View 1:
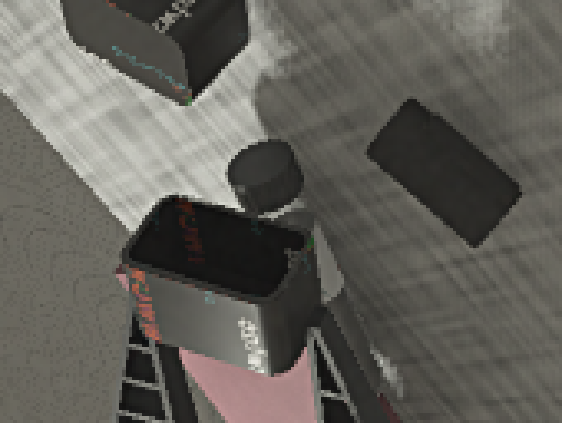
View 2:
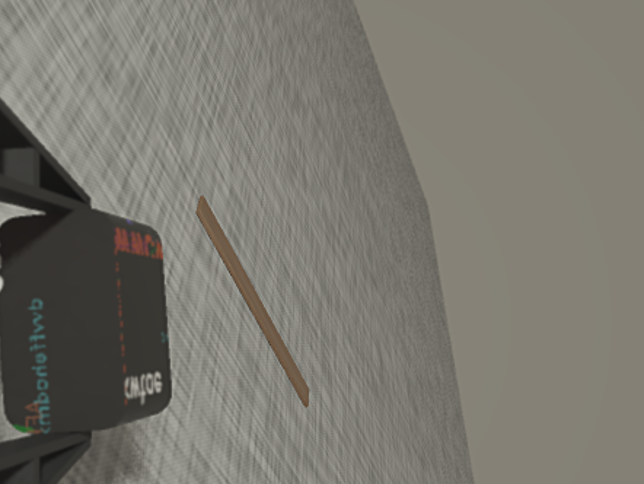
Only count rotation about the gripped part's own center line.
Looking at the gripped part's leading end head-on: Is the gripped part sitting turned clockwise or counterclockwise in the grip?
Clockwise

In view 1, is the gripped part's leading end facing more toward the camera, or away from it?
Toward

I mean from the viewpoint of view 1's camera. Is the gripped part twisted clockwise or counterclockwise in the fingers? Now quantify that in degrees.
4° clockwise

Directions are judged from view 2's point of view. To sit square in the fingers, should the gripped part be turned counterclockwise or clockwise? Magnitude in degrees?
4° clockwise
